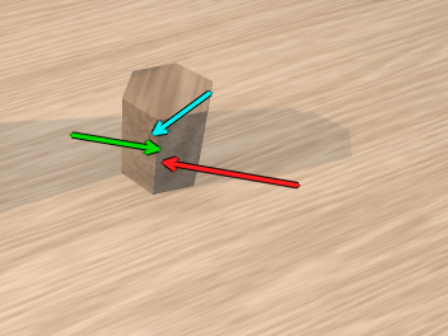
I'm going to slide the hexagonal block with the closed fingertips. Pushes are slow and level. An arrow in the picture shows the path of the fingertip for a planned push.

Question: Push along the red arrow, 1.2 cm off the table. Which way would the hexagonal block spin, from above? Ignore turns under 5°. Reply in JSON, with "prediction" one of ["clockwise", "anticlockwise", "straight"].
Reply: {"prediction": "clockwise"}
